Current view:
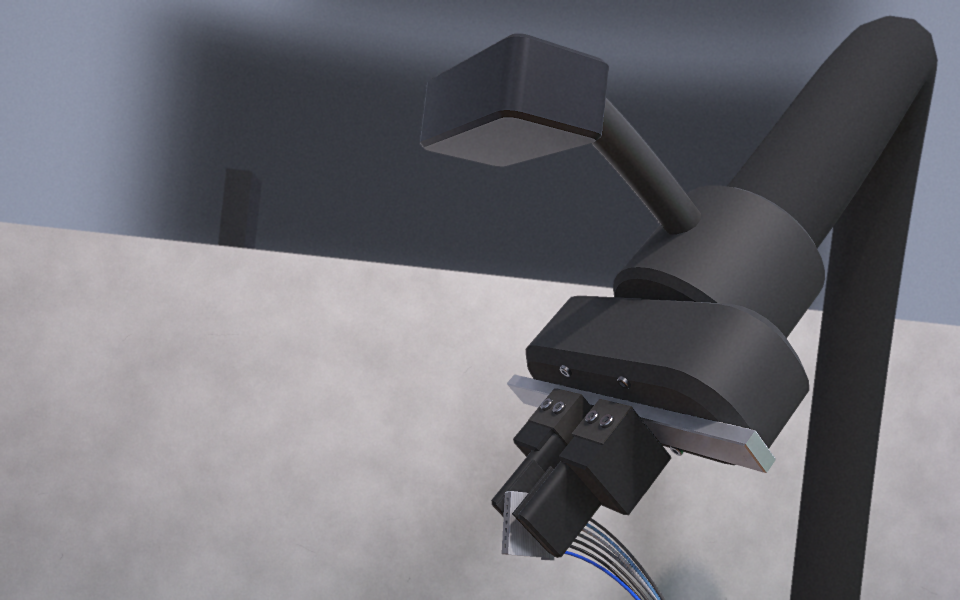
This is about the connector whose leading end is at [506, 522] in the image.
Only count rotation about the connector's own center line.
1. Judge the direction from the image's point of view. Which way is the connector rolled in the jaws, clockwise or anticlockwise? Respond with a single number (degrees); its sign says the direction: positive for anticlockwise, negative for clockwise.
17
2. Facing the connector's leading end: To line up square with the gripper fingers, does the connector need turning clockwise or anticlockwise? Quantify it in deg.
17° clockwise
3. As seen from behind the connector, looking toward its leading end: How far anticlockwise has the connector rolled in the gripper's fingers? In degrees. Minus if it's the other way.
-17
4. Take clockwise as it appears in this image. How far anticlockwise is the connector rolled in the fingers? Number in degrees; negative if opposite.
17
